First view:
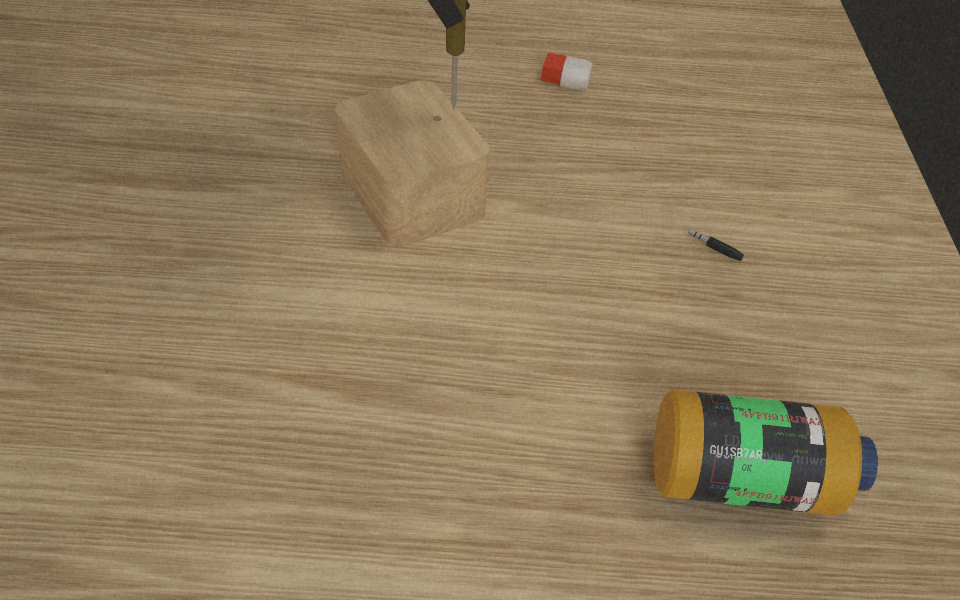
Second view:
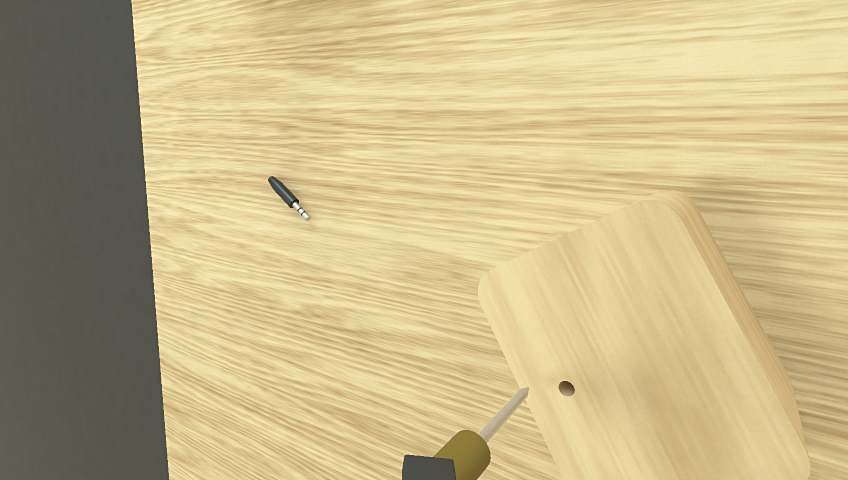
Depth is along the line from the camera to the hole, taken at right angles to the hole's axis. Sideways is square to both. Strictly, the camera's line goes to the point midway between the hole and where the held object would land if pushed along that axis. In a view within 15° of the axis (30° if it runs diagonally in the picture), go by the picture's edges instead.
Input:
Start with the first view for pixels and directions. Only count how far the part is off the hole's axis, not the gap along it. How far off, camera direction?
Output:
2 mm too close to the camera.
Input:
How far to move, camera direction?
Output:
2 mm away from the camera.
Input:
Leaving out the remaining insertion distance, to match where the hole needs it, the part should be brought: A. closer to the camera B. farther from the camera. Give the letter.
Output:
B
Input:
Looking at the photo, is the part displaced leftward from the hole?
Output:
No
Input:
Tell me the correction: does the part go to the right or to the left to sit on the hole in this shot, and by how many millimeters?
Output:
To the left, 10 millimeters
